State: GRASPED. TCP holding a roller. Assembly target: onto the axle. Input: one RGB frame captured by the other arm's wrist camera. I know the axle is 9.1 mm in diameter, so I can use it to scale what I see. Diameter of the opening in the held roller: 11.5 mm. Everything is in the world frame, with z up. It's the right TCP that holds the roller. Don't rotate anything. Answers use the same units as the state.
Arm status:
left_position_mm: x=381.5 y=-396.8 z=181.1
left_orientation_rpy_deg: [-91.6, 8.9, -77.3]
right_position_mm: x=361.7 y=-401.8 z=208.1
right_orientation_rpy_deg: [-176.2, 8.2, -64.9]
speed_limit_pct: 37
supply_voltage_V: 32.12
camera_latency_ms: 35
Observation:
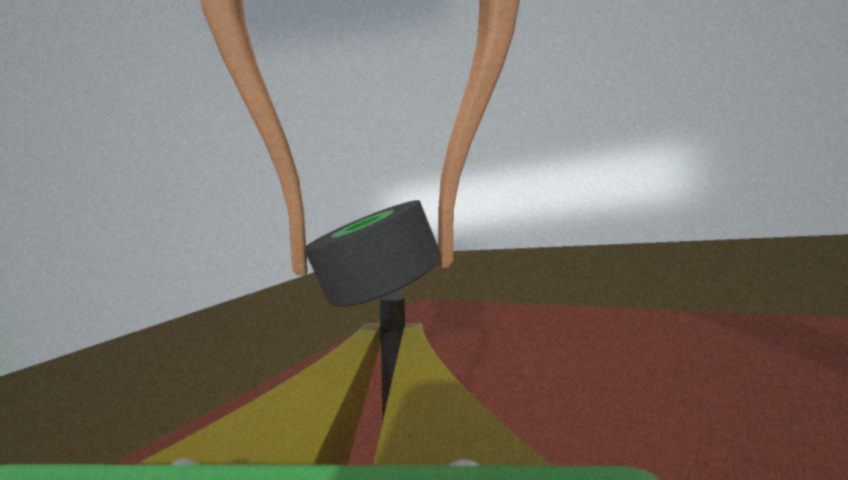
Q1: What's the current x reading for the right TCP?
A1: 361.7 mm

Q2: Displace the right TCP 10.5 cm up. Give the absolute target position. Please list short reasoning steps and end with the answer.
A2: Now at x=361.7 y=-401.8 z=208.1
Move by x=0.0 y=0.0 z=105.0
x: 361.7 + 0.0 = 361.7
y: -401.8 + 0.0 = -401.8
z: 208.1 + 105.0 = 313.1
=> x=361.7 y=-401.8 z=313.1
